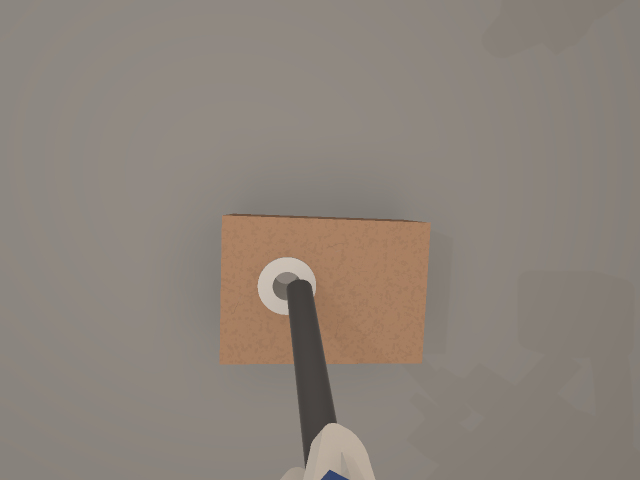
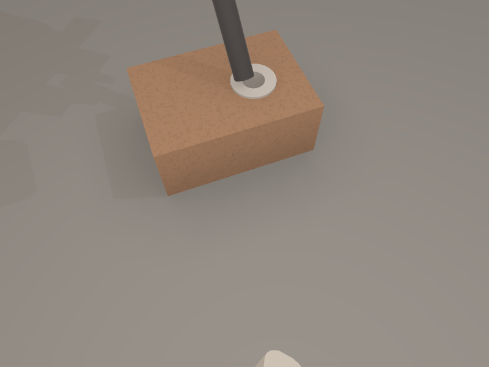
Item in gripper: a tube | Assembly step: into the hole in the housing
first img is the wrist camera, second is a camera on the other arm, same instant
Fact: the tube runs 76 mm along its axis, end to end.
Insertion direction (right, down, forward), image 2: [0.01, 0.51, 0.86]
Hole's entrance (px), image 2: (253, 79)
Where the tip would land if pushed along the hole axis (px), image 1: (298, 287)
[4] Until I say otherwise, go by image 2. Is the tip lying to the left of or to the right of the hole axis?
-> Left
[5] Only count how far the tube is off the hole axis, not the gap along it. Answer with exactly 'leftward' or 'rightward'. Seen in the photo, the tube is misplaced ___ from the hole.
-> leftward
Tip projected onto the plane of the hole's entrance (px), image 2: (244, 81)
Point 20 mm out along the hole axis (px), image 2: (253, 43)
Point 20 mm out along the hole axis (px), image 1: (288, 299)
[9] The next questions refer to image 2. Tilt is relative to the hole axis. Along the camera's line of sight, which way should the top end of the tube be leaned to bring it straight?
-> Toward the camera
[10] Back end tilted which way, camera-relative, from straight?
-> Away from the camera.
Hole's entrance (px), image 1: (287, 286)
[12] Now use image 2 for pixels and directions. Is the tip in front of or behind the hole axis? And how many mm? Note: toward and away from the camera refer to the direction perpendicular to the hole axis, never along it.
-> In front, 1.1 mm
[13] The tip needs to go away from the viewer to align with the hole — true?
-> Yes
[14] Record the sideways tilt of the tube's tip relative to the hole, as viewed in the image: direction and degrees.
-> Right, 14°
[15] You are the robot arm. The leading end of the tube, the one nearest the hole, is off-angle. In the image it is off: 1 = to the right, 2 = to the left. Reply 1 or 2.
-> 1
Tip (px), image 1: (299, 289)
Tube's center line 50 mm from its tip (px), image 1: (318, 425)
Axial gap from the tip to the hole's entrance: 2.4 mm
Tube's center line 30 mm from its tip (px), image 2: (225, 6)
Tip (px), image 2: (244, 77)
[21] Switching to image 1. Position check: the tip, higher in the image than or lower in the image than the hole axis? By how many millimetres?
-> Lower, 0.6 mm
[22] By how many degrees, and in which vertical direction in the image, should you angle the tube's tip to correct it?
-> 30° down
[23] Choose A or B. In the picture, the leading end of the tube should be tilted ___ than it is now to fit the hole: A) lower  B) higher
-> A
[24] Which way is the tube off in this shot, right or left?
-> It's off to the right.
